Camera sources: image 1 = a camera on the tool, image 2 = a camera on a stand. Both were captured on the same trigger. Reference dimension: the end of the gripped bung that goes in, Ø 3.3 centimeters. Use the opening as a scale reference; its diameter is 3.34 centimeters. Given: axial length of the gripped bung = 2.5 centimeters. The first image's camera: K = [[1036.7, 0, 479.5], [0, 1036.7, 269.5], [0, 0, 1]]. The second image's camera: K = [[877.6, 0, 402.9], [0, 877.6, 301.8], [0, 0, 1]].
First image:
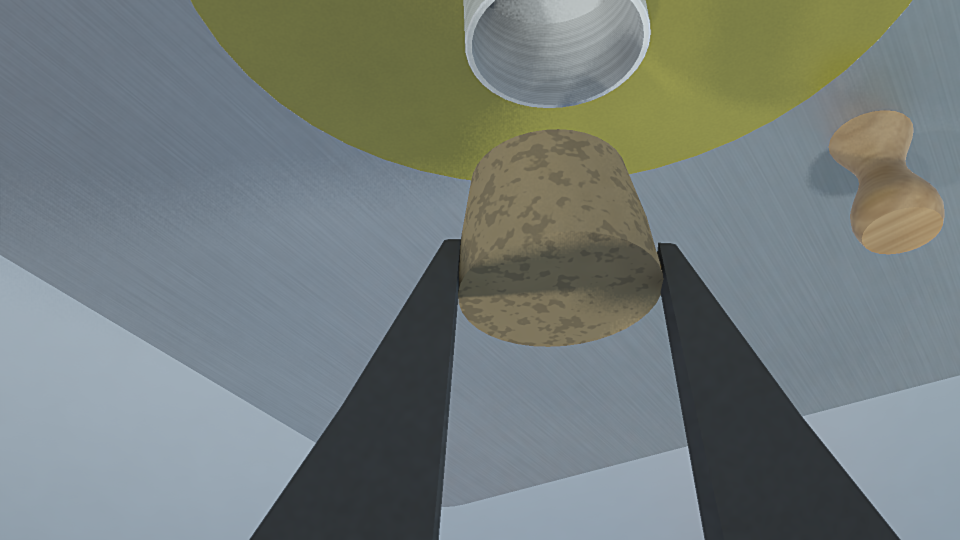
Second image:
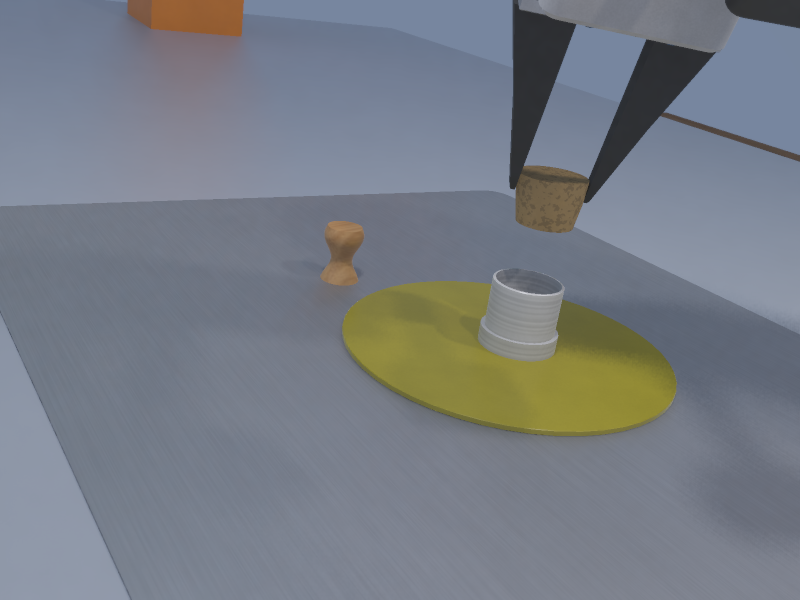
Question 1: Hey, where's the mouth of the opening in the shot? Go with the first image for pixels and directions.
x=557, y=44

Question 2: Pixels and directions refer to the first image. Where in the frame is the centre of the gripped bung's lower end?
x=548, y=182

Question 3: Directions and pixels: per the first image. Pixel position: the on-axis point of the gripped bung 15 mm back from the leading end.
x=555, y=248

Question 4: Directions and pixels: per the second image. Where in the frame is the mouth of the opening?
x=528, y=281

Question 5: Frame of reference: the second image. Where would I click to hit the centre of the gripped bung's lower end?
x=544, y=223

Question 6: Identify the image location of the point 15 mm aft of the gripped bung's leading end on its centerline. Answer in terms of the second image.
x=549, y=194

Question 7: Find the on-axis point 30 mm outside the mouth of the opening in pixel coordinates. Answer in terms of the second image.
x=540, y=224

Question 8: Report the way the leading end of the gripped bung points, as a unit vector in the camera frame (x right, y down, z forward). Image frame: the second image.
[-0.13, 0.92, 0.38]

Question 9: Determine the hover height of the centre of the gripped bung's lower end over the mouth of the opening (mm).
28.5

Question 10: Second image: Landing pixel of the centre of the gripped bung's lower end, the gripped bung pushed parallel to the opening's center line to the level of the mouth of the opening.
x=533, y=276

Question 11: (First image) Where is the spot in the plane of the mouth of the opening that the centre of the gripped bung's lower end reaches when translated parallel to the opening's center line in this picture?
x=538, y=73

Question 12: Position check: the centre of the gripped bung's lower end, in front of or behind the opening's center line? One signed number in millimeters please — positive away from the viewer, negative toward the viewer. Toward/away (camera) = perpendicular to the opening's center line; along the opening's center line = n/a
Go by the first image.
7.0

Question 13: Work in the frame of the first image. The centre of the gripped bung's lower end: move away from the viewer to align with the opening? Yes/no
No

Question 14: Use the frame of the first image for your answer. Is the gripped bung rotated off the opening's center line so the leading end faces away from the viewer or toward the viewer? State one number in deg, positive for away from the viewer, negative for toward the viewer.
0

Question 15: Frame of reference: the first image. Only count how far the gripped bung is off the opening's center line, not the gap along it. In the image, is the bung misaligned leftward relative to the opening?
Yes

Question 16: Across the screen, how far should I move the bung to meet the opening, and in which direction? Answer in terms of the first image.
4.4 mm to the right

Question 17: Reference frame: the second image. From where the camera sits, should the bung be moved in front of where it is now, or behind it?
in front

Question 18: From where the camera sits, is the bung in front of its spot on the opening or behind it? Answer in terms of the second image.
behind
